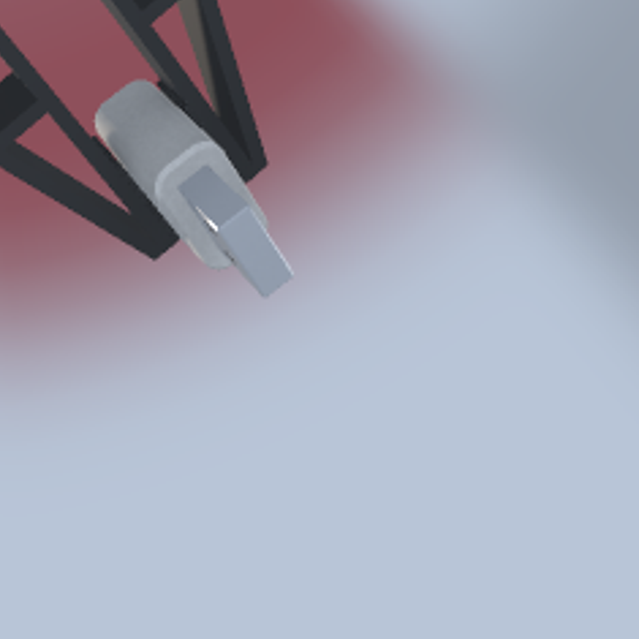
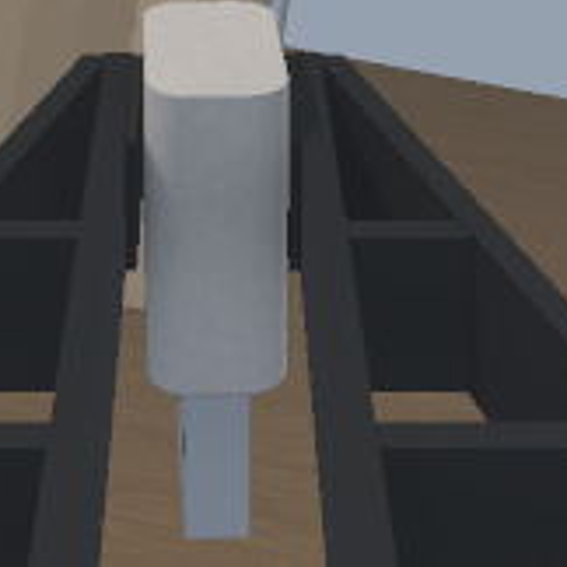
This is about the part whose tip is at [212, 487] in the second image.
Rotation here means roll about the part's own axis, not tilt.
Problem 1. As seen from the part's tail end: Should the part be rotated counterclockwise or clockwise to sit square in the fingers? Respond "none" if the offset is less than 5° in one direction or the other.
none
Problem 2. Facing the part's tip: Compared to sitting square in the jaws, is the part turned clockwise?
yes
